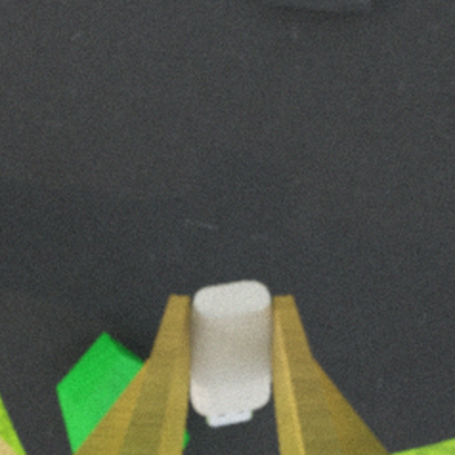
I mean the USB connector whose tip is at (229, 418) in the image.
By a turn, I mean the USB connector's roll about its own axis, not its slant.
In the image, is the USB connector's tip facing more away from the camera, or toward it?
Away
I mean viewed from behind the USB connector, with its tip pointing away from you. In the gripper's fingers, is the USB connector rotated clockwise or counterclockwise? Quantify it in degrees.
14° counterclockwise
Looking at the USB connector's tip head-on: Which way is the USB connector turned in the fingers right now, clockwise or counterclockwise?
Clockwise
